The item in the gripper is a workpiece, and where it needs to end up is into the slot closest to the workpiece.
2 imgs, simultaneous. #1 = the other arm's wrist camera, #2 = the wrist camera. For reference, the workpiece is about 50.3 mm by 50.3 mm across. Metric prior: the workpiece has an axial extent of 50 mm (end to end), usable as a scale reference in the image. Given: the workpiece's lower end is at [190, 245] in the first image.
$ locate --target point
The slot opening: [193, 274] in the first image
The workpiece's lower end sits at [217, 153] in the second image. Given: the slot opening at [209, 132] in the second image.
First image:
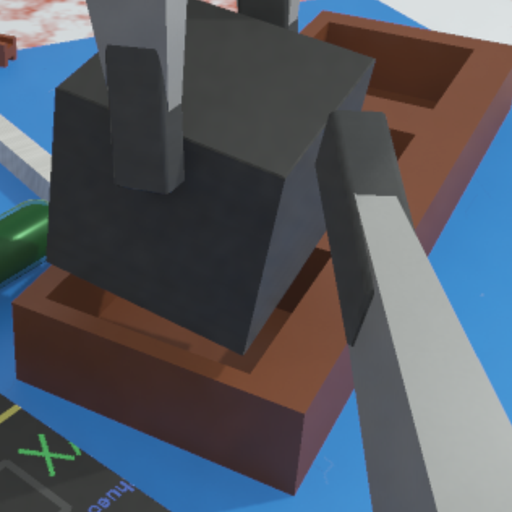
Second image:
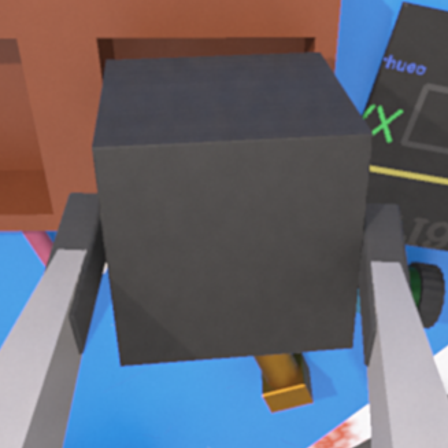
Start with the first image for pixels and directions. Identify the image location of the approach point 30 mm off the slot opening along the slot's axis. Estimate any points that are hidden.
[198, 169]

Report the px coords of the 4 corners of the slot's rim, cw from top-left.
[44, 298], [148, 197], [334, 252], [250, 374]

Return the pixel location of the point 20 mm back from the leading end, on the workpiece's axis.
[201, 180]

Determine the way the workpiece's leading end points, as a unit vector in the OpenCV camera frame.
[-0.04, 0.78, 0.63]

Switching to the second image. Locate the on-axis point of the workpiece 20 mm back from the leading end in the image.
[224, 190]

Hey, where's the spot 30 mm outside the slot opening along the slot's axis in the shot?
[207, 200]

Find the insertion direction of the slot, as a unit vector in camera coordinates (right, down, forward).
[-0.03, -0.64, 0.76]

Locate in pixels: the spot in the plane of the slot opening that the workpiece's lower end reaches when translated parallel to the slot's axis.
[217, 132]

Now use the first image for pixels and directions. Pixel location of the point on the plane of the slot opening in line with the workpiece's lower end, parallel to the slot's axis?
[189, 279]

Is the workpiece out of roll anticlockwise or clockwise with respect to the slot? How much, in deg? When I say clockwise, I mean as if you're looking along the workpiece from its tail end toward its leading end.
0°

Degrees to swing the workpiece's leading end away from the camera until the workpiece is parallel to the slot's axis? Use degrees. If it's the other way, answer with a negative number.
-8

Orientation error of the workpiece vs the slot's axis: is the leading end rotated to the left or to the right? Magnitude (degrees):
5° left

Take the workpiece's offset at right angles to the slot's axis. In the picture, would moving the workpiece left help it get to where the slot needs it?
No

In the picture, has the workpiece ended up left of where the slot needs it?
Yes
